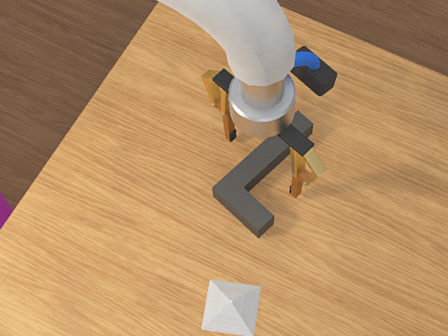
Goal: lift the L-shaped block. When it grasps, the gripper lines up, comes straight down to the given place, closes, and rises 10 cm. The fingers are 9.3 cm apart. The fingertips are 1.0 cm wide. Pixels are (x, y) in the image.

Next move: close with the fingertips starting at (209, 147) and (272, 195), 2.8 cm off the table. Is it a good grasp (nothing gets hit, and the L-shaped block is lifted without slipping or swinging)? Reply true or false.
false
